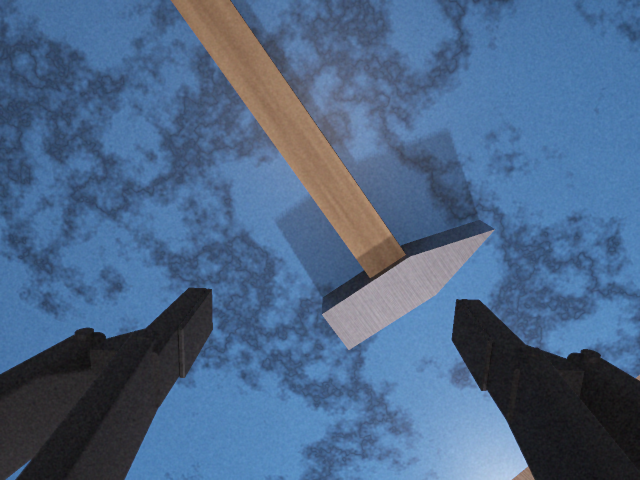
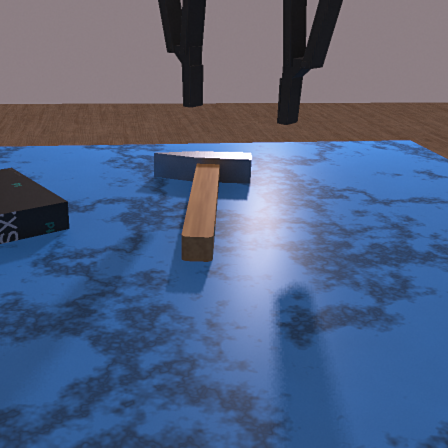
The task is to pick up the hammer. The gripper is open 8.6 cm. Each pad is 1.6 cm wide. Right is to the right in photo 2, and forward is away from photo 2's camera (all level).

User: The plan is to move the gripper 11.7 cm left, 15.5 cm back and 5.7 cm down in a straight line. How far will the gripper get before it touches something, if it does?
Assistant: About 14.8 cm
